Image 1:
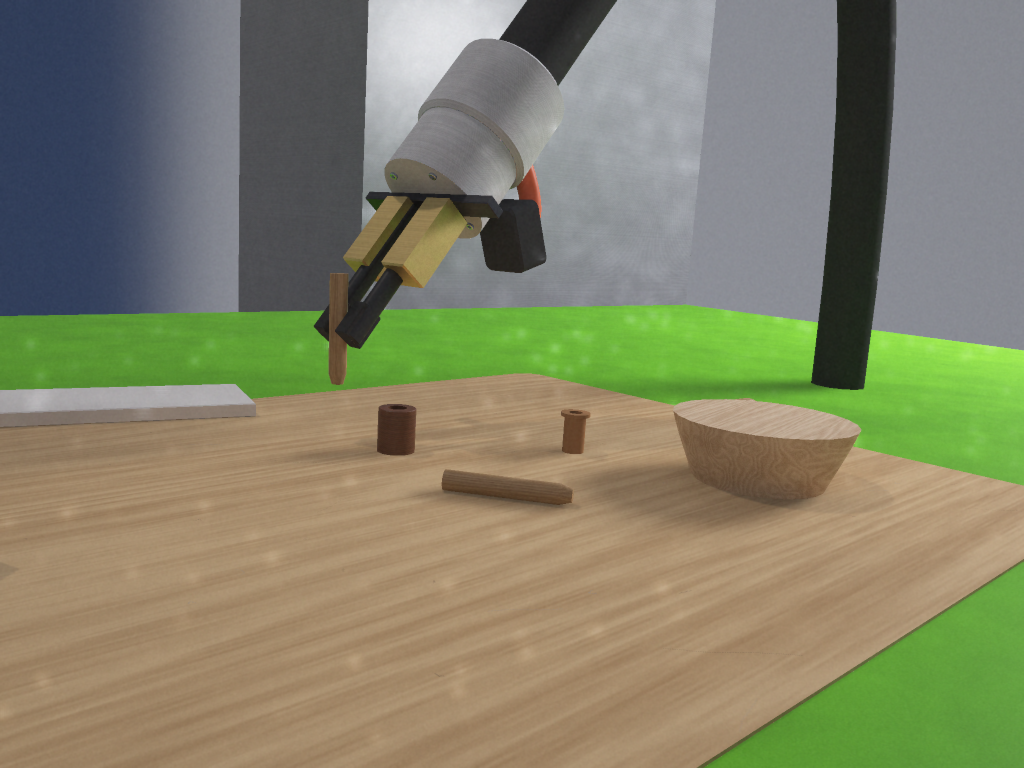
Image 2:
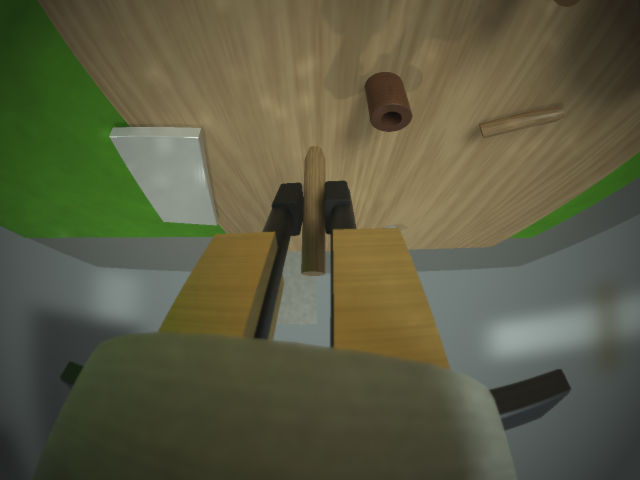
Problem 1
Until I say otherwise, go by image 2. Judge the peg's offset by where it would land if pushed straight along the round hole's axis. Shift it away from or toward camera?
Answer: Toward

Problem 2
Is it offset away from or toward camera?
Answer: Away

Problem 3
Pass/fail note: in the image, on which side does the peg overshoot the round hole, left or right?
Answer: Left

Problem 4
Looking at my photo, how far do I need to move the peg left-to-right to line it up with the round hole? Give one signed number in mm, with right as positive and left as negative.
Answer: +38.0 mm
